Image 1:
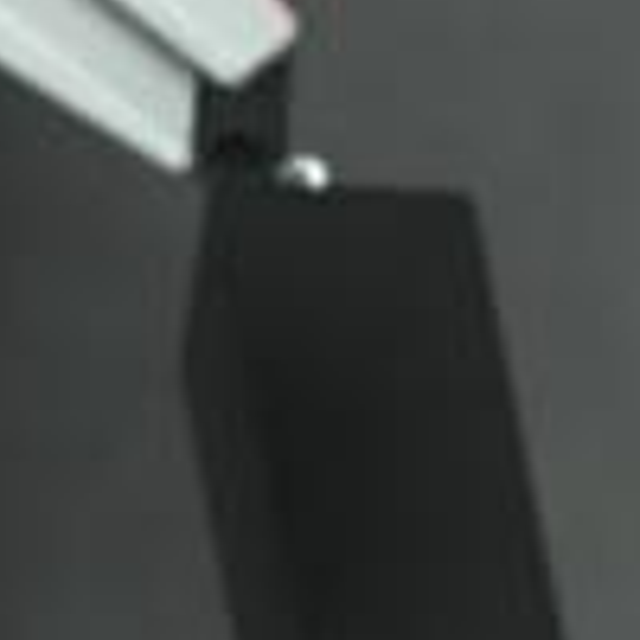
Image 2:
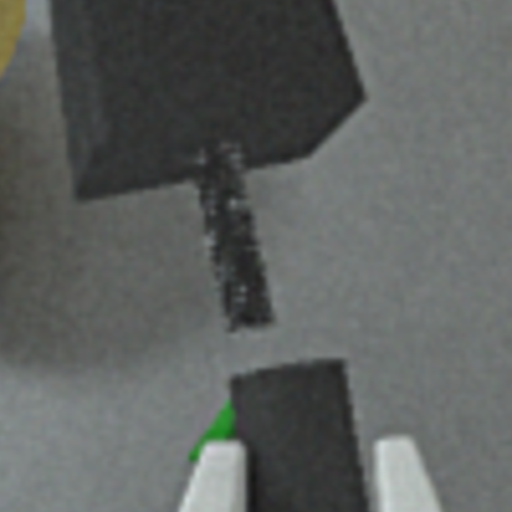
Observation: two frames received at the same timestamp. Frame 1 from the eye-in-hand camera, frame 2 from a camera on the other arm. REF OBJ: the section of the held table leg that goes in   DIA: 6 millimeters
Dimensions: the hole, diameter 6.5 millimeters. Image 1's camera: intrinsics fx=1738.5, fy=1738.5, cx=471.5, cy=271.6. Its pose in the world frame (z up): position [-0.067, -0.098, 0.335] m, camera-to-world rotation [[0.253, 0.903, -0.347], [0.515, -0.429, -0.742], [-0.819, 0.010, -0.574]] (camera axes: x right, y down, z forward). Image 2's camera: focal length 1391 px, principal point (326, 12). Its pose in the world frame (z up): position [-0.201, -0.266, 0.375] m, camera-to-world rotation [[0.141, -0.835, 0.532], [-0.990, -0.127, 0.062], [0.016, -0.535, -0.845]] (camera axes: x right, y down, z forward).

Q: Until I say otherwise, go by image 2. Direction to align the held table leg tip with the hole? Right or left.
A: right
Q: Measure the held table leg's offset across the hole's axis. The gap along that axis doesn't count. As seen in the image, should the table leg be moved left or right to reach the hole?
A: Right
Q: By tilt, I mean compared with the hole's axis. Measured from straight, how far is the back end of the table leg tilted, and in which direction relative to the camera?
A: 7°, away from the camera
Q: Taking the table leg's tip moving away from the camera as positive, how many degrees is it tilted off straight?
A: -7°
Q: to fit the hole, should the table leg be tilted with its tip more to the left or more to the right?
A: left
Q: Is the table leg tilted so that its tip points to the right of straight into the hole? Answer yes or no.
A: yes
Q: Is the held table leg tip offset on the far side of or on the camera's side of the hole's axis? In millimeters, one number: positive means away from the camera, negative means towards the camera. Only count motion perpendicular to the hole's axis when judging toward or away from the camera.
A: 6.9
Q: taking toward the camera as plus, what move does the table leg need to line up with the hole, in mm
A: +6.9 mm
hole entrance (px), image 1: (238, 157)
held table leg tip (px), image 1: (300, 177)
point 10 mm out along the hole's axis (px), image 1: (235, 212)
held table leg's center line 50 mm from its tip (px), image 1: (366, 496)
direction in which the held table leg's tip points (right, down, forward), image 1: [-0.20, -0.65, 0.73]
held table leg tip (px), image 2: (253, 333)
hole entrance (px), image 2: (285, 368)
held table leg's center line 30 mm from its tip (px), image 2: (193, 62)
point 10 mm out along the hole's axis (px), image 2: (269, 267)
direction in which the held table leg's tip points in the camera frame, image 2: [0.23, 0.93, -0.27]
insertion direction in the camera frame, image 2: [0.17, 0.97, -0.16]
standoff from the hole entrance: 3.5 mm
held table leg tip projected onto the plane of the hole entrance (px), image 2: (258, 368)
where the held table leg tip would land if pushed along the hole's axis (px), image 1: (301, 159)
